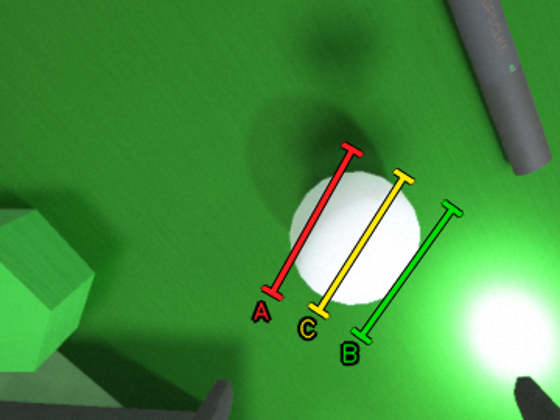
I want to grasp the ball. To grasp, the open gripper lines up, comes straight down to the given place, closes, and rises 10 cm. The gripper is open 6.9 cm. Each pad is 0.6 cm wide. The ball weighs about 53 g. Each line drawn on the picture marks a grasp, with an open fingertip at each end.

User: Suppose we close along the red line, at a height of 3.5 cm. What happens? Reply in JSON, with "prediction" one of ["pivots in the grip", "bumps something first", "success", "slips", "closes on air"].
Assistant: {"prediction": "slips"}
